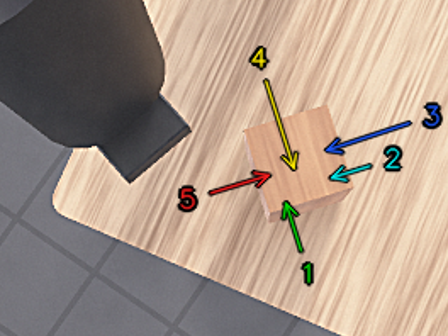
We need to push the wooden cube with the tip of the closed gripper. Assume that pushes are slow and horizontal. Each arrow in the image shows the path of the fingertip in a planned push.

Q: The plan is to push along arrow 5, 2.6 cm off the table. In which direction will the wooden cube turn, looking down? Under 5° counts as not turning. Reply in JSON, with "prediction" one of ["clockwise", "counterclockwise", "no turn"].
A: {"prediction": "no turn"}
